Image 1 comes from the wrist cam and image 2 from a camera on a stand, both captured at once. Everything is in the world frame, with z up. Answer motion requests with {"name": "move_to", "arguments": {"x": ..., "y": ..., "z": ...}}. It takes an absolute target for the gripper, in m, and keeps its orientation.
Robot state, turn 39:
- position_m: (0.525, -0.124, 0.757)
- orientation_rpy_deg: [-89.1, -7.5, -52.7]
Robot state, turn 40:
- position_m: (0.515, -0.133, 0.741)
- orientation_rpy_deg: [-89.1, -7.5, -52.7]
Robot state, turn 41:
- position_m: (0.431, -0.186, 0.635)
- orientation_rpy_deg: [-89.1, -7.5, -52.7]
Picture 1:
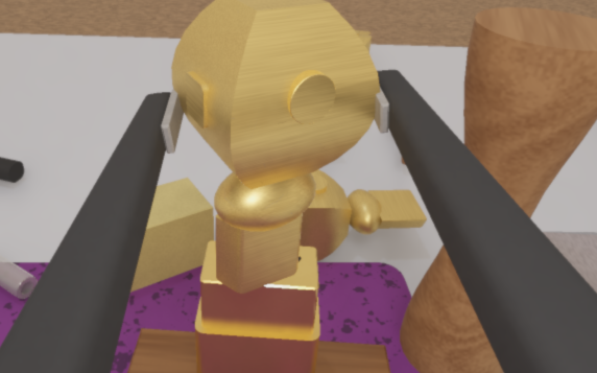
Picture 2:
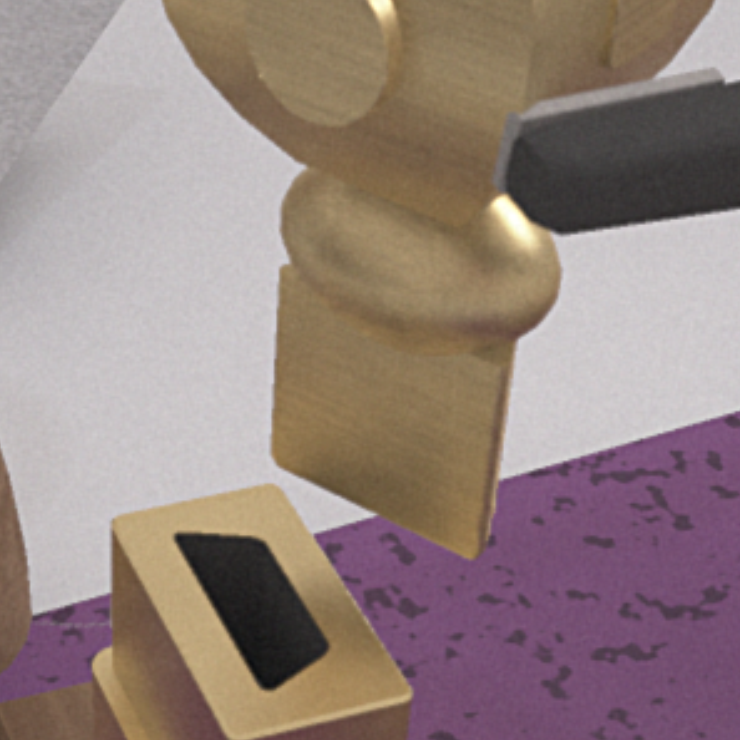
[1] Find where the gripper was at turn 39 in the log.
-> (0.525, -0.124, 0.757)
